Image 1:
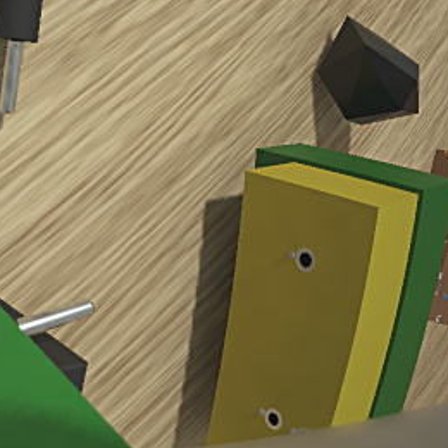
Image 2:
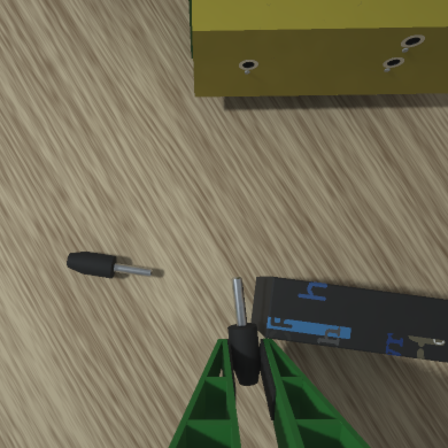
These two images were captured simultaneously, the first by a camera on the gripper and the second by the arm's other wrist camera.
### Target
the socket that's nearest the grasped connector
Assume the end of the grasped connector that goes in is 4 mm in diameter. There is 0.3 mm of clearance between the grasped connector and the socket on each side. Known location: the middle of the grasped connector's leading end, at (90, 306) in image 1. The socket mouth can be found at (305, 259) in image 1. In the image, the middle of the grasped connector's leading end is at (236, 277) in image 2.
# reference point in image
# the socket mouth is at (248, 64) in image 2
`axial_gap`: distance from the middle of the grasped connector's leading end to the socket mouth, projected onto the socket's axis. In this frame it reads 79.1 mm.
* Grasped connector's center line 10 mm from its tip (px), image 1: (47, 320)
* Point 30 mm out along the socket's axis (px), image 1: (240, 282)
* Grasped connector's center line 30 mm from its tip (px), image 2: (245, 358)
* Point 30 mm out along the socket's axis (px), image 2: (249, 143)
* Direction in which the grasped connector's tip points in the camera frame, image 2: [-0.12, -0.99, -0.02]
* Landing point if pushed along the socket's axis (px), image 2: (233, 64)
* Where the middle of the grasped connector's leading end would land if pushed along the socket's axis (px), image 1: (308, 241)
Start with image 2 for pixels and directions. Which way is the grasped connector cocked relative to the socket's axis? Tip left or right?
Left
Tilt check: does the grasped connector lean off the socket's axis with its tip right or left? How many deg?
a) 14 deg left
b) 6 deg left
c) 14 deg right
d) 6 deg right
b
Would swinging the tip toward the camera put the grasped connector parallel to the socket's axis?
No
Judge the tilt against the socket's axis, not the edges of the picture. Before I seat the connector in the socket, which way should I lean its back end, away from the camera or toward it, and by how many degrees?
Toward the camera, by 6 degrees.
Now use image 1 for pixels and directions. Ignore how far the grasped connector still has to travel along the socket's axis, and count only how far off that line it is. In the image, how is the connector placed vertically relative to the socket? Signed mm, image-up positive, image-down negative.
+4.7 mm
